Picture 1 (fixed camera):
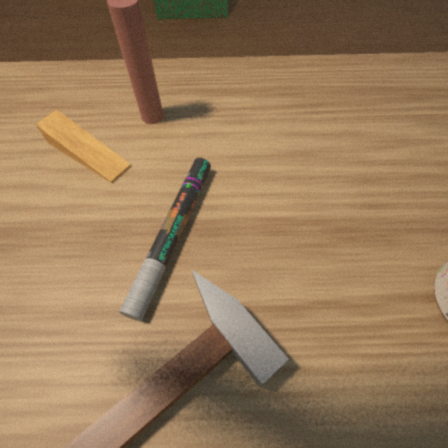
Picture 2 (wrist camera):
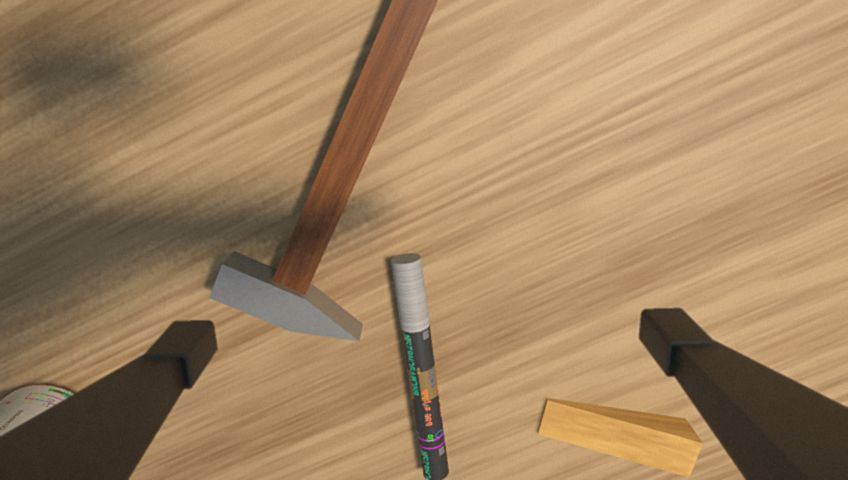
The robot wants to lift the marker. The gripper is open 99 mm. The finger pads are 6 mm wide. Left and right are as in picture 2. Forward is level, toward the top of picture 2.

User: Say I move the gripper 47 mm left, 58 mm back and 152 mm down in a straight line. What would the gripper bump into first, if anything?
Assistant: Nothing
